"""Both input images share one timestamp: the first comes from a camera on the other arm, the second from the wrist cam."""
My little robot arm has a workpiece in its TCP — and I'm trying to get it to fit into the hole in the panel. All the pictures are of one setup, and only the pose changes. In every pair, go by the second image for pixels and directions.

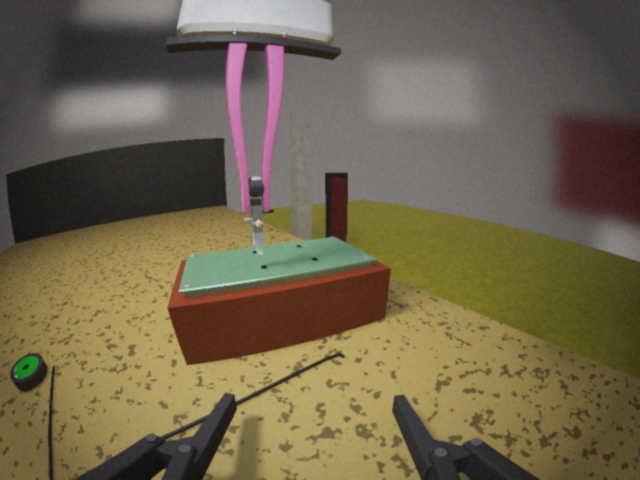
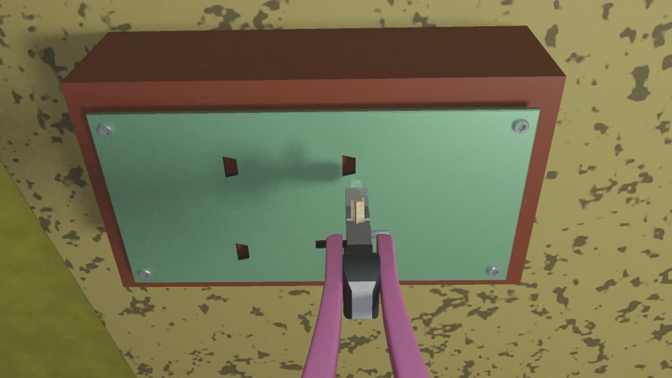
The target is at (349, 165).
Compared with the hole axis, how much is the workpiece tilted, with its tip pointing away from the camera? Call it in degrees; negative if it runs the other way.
2
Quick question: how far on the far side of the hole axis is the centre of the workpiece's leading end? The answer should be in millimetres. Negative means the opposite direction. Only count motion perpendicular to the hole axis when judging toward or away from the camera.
1.8
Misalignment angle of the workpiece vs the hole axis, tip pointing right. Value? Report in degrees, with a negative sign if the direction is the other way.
-1
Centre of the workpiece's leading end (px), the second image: (355, 187)
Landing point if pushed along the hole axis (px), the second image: (355, 170)
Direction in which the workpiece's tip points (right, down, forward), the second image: [0.00, -0.54, 0.84]

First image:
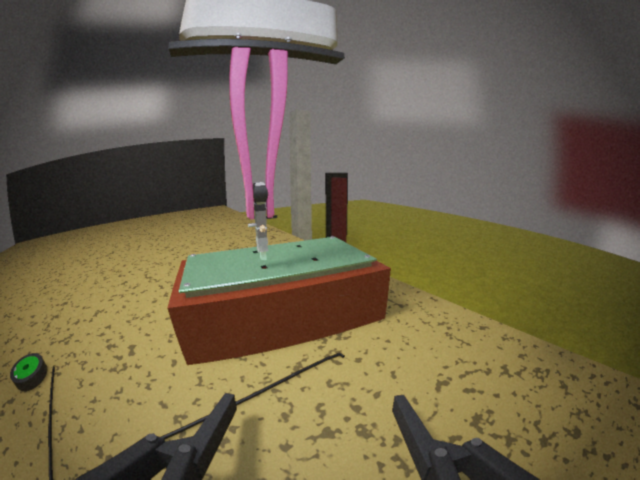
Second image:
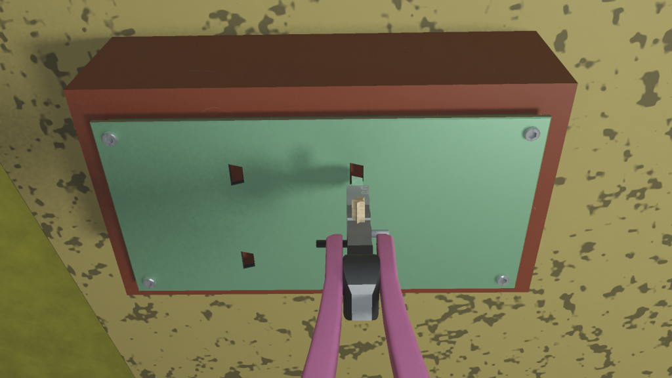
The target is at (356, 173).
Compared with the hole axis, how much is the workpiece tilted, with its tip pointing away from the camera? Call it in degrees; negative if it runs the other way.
0
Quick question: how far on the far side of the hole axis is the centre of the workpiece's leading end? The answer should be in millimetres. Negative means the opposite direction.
0.0
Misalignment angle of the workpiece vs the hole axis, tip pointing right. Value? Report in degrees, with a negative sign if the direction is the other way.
0
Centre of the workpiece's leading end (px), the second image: (357, 184)
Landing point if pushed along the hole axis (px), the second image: (356, 173)
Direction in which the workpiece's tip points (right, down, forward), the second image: [0.01, -0.57, 0.82]

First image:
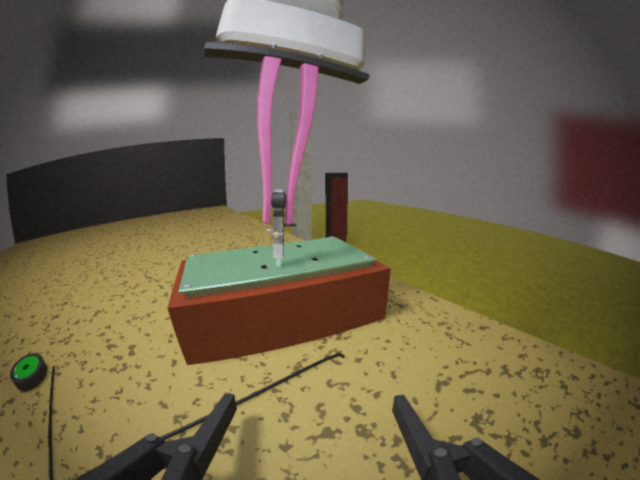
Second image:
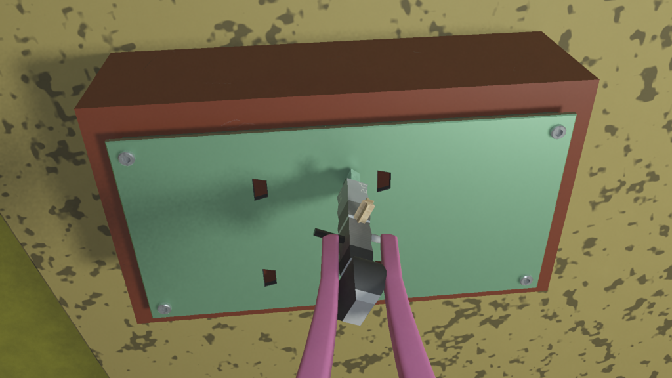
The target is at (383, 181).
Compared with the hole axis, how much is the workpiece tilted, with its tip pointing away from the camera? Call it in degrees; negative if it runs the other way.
-5
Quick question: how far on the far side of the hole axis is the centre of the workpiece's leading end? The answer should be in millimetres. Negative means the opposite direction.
-4.8
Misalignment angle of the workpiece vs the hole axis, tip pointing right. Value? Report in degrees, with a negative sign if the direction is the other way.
6
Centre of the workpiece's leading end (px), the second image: (351, 177)
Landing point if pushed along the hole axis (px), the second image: (351, 176)
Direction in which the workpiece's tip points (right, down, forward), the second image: [-0.01, -0.64, 0.77]

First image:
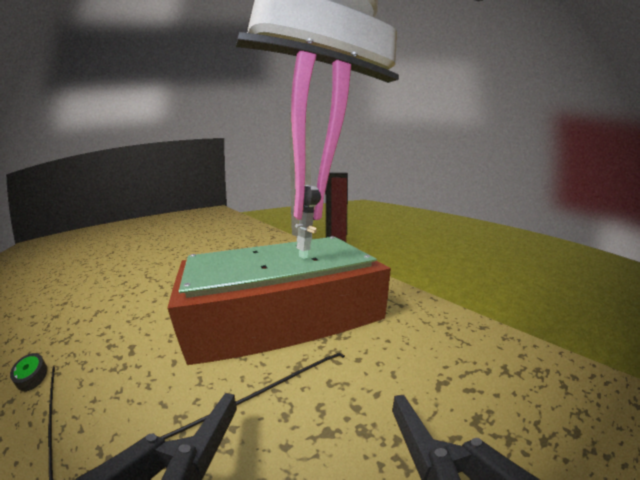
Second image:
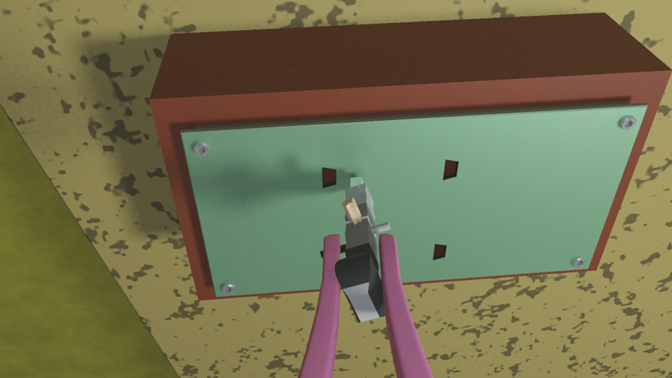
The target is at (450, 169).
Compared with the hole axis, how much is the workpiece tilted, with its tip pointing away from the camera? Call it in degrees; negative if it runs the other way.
5
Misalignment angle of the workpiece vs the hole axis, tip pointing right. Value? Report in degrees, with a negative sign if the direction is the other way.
4
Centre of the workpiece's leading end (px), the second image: (358, 184)
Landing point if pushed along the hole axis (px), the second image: (357, 179)
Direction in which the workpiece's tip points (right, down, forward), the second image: [0.01, -0.57, 0.82]
